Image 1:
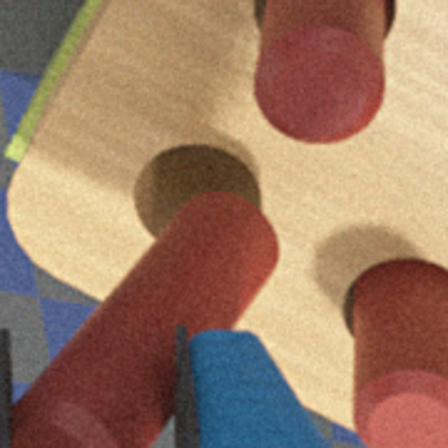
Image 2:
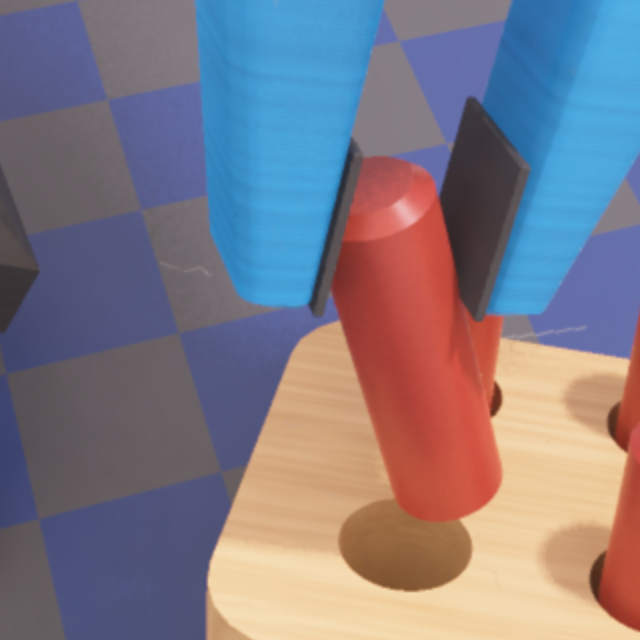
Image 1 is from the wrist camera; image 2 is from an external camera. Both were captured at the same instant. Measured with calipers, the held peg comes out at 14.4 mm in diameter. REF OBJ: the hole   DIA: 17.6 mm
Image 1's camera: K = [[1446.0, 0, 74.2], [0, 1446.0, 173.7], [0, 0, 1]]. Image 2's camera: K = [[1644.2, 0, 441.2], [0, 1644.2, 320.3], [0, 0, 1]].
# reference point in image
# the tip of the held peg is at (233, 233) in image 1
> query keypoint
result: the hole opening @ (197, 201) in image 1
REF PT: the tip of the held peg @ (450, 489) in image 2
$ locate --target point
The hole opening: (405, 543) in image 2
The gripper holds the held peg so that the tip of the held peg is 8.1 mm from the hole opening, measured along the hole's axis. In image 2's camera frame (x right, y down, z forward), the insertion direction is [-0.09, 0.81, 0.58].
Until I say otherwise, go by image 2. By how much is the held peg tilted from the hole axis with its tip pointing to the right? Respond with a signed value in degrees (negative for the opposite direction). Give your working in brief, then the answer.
Tip at (450, 489)
30 mm back along its center line: (403, 317)
If it were straight, that would be at (474, 297)
The difference has a component of 68.4 px to the left
At about 8.52 px/mm, that's 68.4 / 8.52 = 8.0 mm
Its back end leans asin(8.0 / 30) = 15° that way, so its tip points to the right
=> 15

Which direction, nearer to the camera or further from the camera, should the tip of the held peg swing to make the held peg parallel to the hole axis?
Nearer

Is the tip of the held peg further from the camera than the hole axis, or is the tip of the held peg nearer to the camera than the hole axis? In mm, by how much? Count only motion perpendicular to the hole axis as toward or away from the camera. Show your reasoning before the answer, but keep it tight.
Image 2: tip at (450, 489), hole at (405, 543)
Image 1: tip at (233, 233), hole at (197, 201)
Let g be the gap along the axis, d the offset away from image 2's camera, and s the offset to the right in image 2
s ≈ 4.9 mm
In image 2 it looks 7.5 mm out along the axis: 0.73 g + 0.68 d - 0.01 s = 7.5
In image 1 it looks 3.2 mm out along the axis: 0.51 g - 0.83 d + 0.21 s = 3.2
Solving: g = 8.1 mm, d = 2.4 mm
=> 2.4 mm further
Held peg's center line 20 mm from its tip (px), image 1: (170, 314)
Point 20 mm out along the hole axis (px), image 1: (180, 281)
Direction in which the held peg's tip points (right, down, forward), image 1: [0.46, -0.45, 0.76]
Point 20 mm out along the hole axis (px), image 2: (418, 424)
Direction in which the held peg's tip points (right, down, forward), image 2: [0.19, 0.74, 0.65]
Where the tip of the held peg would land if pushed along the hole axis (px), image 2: (444, 535)
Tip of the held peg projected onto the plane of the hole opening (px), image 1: (237, 202)
